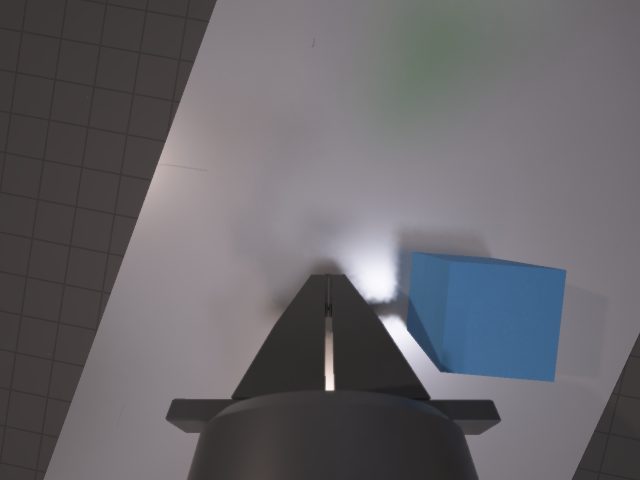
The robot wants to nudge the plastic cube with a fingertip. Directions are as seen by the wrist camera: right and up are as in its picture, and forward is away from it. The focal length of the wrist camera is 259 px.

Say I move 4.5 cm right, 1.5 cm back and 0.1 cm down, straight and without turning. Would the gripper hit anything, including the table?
Yes

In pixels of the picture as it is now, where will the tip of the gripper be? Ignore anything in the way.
[432, 288]

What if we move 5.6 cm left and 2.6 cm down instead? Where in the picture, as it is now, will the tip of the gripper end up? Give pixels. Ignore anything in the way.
[215, 334]

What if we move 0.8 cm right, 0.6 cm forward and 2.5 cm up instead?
[344, 231]

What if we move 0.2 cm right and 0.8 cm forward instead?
[332, 278]
